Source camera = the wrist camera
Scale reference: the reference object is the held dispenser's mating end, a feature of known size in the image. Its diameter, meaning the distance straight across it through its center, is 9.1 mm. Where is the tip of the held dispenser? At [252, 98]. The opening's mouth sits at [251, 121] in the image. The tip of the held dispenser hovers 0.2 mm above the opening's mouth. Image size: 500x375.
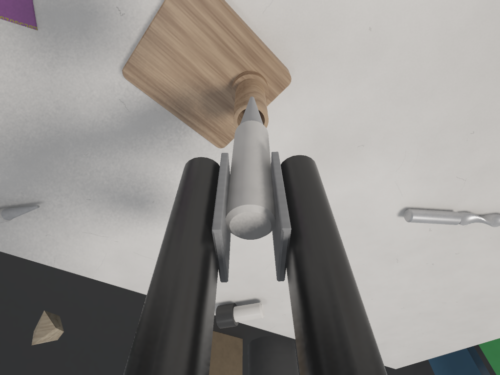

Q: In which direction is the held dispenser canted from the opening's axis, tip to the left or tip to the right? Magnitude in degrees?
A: 1.3° right
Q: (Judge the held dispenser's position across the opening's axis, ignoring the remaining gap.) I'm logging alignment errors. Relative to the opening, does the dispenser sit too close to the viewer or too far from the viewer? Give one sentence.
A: It sits too close to the viewer.
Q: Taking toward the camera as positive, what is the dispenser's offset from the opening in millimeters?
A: 9.8 mm
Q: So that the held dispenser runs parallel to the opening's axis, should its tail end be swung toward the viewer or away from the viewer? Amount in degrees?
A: 0.8° away
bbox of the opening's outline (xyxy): [237, 108, 264, 133]
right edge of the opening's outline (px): [264, 120]
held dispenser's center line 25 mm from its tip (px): [251, 128]
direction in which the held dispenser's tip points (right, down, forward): [0.01, -0.64, 0.77]
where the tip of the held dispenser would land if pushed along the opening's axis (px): [252, 98]
